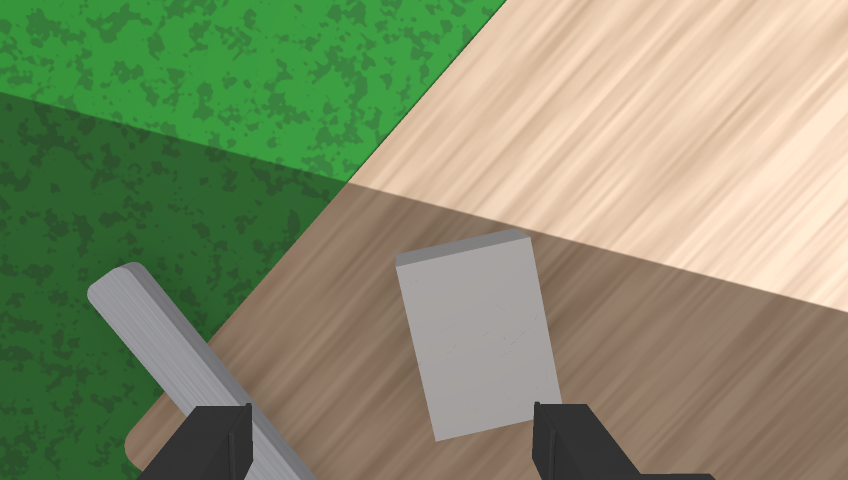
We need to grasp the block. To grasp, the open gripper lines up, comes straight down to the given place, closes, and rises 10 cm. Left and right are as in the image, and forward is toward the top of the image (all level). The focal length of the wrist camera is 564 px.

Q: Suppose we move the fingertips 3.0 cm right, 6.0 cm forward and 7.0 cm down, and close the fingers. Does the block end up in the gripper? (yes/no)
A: no

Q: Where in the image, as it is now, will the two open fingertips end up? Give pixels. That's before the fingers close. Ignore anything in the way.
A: (375, 186) and (571, 188)

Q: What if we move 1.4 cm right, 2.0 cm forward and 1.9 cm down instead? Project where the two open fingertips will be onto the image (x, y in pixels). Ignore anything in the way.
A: (316, 333) and (566, 333)
